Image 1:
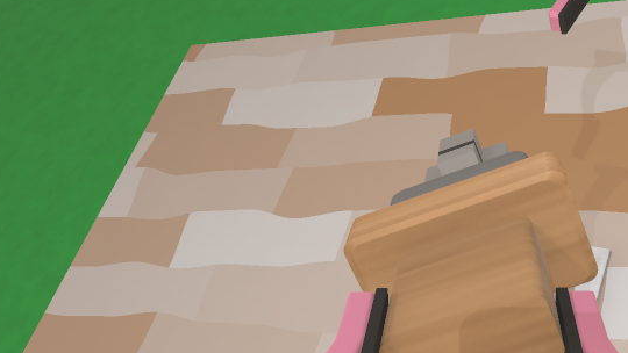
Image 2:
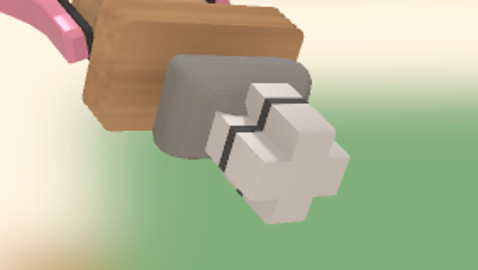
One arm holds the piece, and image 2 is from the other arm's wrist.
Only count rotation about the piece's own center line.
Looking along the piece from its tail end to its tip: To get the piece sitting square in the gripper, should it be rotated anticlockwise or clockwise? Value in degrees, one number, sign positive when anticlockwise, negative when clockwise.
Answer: -21

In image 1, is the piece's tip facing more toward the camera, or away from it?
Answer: Away

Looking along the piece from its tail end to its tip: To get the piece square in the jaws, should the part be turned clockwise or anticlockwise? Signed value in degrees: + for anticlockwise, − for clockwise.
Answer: -21
